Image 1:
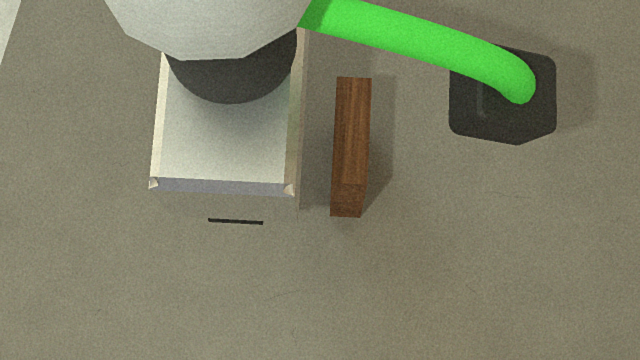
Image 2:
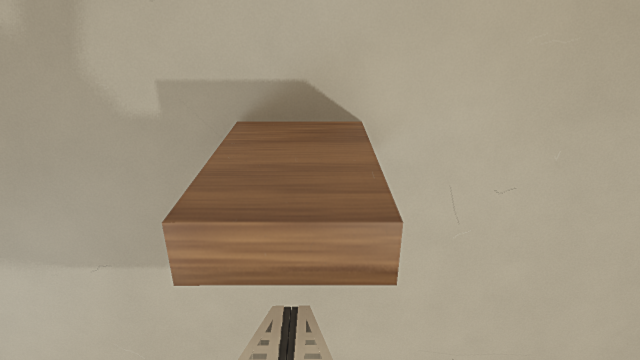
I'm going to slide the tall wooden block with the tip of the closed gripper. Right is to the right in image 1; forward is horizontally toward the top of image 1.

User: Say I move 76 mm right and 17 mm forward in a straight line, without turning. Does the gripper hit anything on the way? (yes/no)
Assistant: yes
